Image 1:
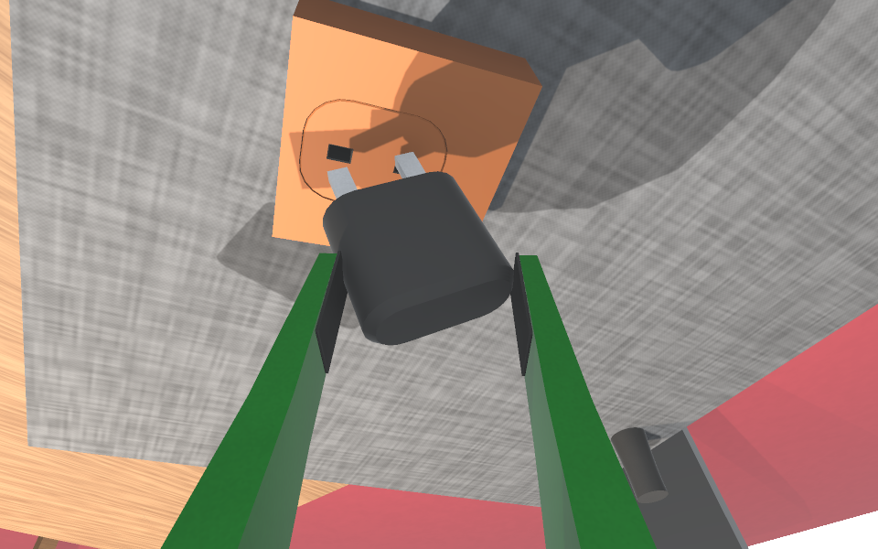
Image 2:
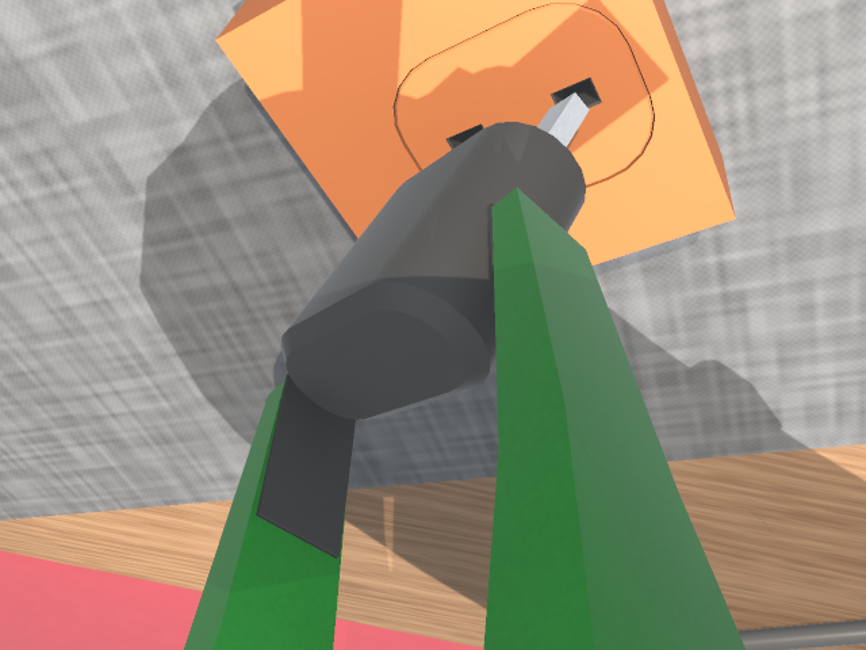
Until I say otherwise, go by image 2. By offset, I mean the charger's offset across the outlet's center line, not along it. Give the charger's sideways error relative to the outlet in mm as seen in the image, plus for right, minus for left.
+1.3 mm
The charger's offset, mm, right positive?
1.3 mm
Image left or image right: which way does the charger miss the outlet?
Image right
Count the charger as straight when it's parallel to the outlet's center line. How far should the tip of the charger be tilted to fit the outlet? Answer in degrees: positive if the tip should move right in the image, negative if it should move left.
-18.1°
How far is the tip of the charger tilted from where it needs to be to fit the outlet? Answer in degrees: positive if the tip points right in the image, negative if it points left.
+18.1°
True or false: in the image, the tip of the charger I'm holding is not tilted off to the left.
True
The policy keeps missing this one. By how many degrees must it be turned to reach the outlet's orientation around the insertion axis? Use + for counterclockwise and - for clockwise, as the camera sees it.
-16.9°
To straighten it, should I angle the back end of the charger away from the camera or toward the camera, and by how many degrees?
Toward the camera, 7.4 degrees
